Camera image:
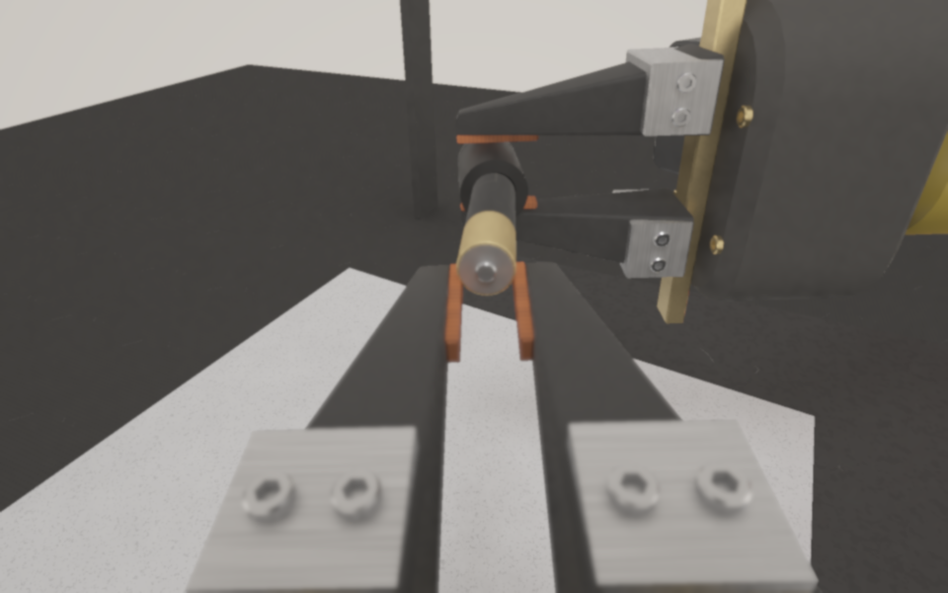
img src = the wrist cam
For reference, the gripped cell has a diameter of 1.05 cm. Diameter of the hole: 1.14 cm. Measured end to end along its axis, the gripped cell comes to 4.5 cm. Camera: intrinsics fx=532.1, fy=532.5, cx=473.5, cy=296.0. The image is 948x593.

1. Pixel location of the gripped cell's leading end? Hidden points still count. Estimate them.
[493, 193]
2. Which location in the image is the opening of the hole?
[494, 193]
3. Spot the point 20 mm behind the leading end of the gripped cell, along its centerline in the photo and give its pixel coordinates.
[490, 221]
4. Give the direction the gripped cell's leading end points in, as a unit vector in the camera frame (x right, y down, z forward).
[0.06, -0.47, 0.88]
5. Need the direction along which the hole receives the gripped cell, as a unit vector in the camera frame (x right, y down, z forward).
[-0.05, -0.52, 0.85]
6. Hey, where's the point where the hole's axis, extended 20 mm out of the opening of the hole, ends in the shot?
[501, 224]
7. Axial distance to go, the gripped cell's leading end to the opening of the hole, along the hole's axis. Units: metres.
0.006 m
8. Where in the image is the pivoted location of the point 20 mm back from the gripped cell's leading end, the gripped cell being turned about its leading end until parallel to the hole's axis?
[501, 226]
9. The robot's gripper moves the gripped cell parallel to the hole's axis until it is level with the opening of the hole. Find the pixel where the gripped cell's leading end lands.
[491, 185]
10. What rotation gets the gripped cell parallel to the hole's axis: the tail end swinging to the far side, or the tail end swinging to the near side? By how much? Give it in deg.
Far side, 4.4°
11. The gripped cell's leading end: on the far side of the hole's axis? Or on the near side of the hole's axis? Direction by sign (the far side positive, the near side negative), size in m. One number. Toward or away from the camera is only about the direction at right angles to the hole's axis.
-0.002
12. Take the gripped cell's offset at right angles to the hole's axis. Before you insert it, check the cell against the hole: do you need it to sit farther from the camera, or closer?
Farther
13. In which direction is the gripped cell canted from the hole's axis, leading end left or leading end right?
Right
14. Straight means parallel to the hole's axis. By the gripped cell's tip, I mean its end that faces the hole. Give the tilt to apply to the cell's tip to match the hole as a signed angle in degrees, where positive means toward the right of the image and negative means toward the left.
-5.6°
